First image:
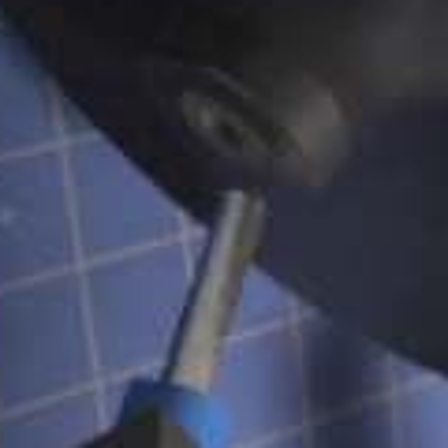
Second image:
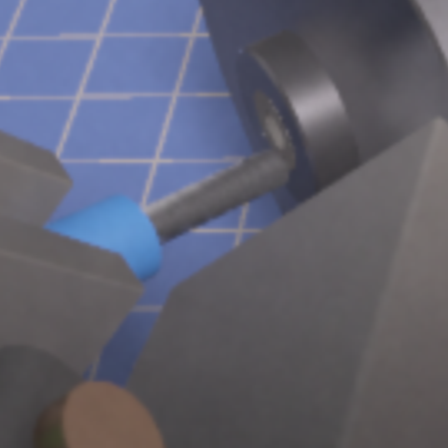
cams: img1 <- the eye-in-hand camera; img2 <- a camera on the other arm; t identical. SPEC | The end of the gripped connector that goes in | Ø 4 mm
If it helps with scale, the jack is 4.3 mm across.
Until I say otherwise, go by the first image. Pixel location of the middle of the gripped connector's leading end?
(246, 193)

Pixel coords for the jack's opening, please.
(222, 130)

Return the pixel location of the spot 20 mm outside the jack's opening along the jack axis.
(67, 315)

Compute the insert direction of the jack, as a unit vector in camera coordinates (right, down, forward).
[0.62, -0.74, 0.25]

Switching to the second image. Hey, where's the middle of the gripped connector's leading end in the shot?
(279, 164)

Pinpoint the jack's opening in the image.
(275, 130)

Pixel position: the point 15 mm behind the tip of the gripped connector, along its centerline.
(158, 223)

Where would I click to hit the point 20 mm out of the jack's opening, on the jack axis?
(90, 209)

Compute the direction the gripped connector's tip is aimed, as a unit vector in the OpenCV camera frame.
[0.62, -0.38, 0.69]

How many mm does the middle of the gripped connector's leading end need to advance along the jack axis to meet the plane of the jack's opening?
2.1 mm

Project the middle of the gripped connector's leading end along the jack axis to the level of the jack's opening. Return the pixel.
(298, 156)

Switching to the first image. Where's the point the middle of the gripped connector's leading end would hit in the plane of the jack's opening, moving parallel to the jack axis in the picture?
(261, 175)

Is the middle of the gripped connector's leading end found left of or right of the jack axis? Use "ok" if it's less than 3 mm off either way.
Right

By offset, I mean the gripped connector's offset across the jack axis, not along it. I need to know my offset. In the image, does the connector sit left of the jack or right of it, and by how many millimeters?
Right of it, 4.8 mm

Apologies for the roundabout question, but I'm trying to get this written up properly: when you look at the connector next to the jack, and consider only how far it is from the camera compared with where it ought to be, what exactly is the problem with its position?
It's too far from the camera

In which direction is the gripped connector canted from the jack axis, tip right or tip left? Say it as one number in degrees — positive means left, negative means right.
20.0

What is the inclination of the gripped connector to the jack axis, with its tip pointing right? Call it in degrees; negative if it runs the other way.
-20.0
